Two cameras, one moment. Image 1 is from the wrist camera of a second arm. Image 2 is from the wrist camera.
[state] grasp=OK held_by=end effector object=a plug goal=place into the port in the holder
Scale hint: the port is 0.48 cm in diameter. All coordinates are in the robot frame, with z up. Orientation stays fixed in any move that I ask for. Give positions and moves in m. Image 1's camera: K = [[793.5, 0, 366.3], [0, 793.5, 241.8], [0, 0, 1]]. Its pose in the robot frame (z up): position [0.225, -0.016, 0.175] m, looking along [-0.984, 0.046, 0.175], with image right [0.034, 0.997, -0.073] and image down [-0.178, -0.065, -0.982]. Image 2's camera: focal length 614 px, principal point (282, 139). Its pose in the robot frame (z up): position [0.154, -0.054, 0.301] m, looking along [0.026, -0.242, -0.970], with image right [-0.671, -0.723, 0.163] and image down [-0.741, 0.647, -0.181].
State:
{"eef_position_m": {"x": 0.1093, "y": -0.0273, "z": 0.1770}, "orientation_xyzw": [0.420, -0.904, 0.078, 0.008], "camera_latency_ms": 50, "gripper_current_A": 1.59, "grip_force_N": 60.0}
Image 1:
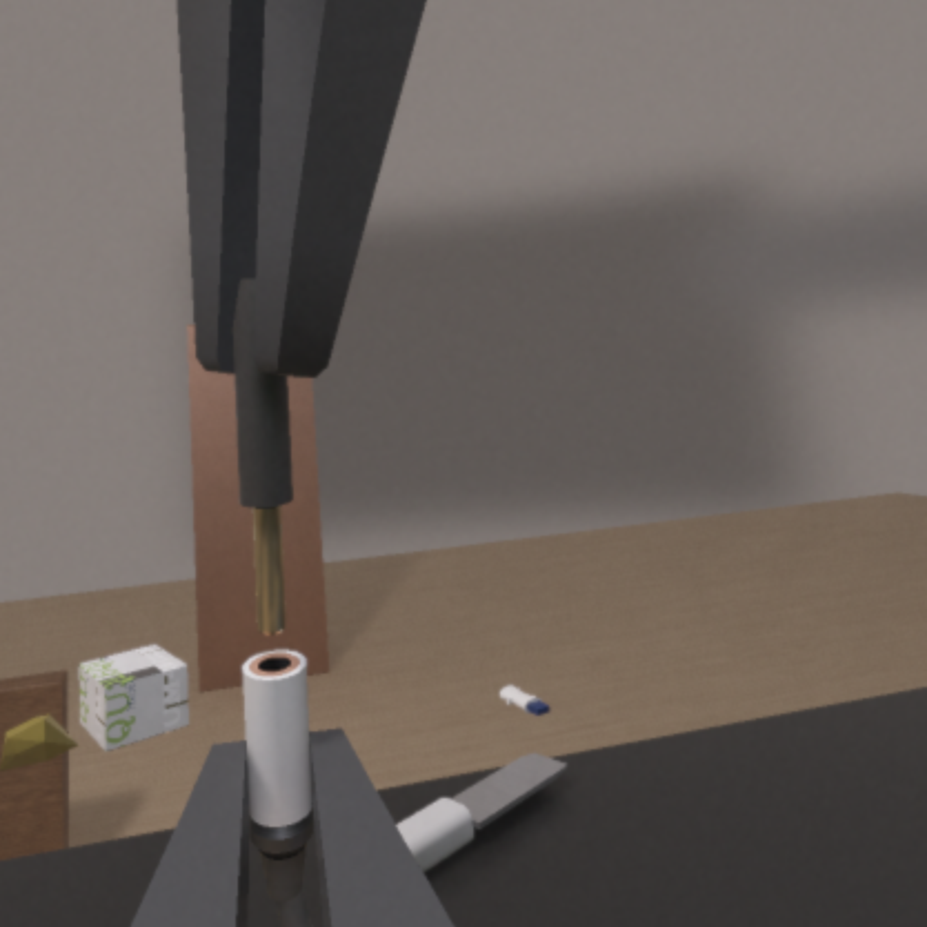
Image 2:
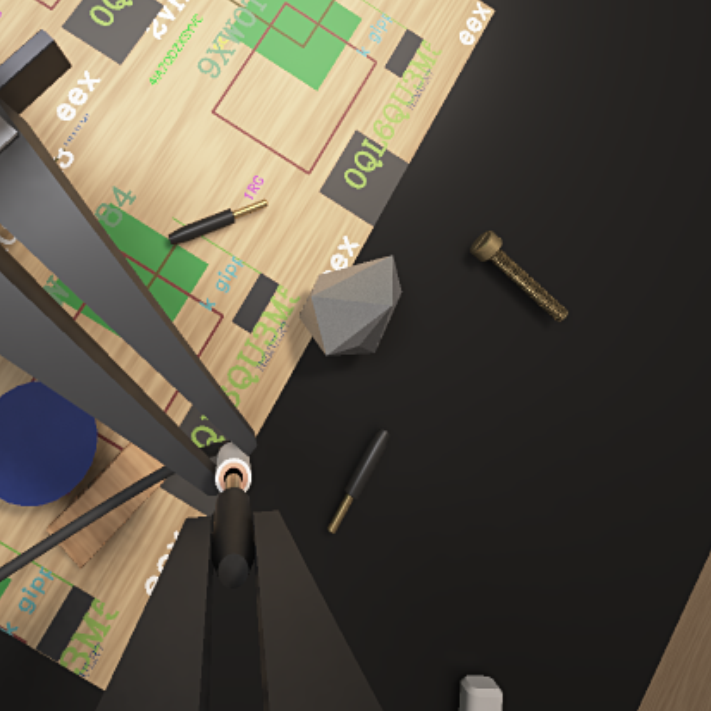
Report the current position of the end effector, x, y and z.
{"x": 0.1093, "y": -0.0273, "z": 0.1770}
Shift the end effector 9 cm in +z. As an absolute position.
{"x": 0.1093, "y": -0.0273, "z": 0.2670}
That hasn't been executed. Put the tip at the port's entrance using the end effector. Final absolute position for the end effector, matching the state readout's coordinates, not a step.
{"x": 0.1086, "y": -0.0272, "z": 0.1724}
